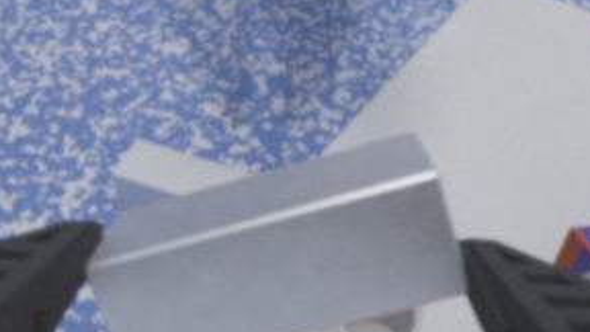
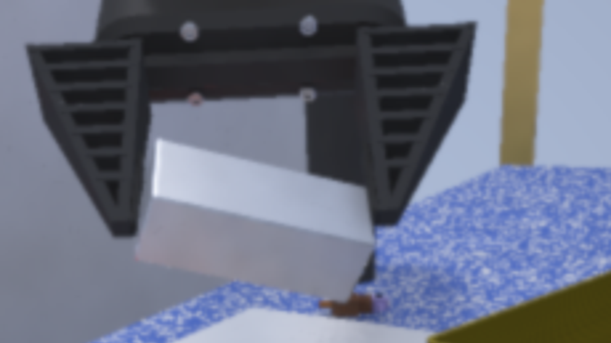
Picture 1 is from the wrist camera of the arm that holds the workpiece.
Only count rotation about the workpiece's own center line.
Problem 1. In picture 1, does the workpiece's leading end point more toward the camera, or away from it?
Away
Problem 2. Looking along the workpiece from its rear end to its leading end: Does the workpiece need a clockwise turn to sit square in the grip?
Yes
